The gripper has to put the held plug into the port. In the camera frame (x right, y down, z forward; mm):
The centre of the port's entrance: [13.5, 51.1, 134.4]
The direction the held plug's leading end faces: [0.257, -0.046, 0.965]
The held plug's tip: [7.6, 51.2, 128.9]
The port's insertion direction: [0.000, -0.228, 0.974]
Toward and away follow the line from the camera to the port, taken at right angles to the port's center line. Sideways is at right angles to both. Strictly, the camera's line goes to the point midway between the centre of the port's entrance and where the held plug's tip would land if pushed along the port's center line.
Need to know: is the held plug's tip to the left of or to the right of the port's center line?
Left
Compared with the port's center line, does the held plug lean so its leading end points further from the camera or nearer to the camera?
Further
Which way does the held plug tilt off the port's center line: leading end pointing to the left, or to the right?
Right
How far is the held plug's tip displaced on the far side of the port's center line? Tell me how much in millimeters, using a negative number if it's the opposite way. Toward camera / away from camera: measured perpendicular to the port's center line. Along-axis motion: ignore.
-1.9
